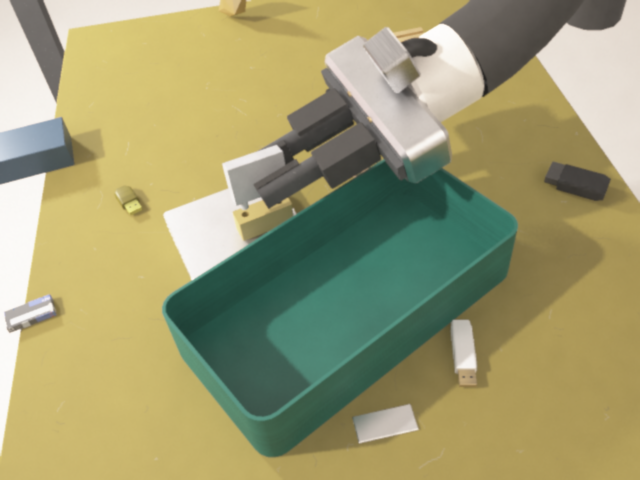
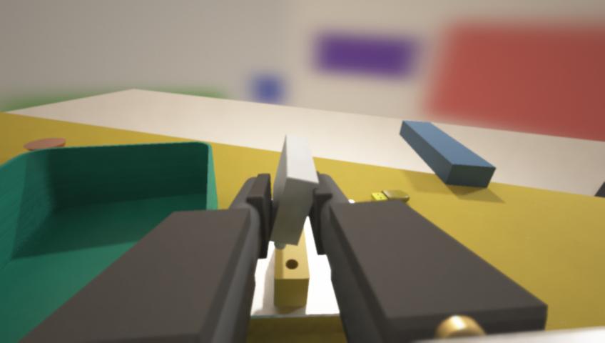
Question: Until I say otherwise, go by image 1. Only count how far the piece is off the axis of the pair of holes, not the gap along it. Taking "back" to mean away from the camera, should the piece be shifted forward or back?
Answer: back

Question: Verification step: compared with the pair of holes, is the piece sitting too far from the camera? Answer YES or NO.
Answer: NO

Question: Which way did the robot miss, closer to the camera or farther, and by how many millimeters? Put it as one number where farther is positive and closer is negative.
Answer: -6.4 mm

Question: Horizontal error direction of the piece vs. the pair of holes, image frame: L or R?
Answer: R

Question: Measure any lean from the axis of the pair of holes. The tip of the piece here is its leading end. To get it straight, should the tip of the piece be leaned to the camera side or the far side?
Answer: Lean it 11.2° to the far side.

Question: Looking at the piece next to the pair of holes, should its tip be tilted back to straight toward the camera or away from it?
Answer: Its tip should be tilted back away from the camera.

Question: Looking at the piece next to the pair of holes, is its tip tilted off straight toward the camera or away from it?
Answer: Its tip is tilted off toward the camera.
